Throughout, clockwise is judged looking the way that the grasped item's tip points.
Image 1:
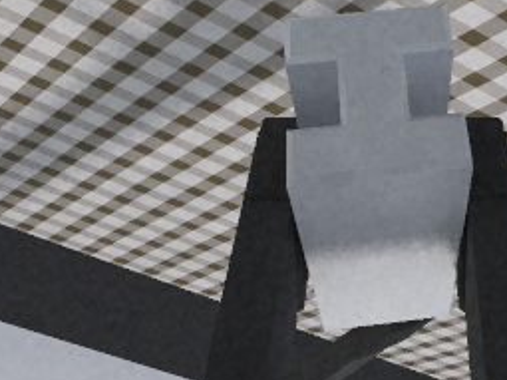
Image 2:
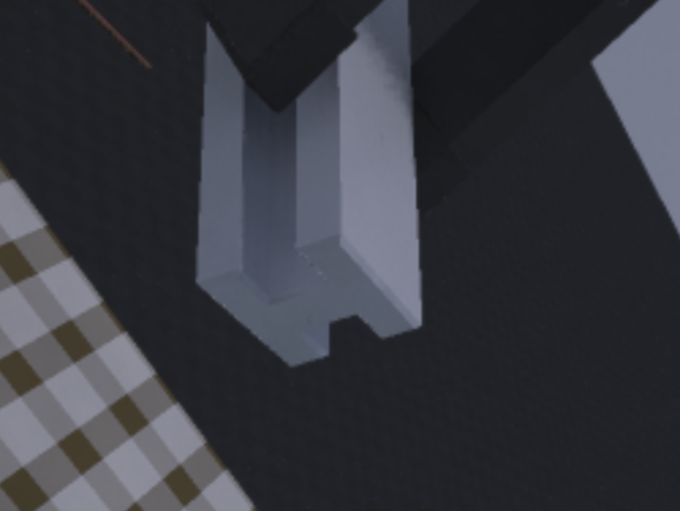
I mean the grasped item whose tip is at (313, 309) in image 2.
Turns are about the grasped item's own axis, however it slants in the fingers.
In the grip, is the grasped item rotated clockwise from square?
no

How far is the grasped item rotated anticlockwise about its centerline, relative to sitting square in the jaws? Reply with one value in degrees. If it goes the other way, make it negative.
6
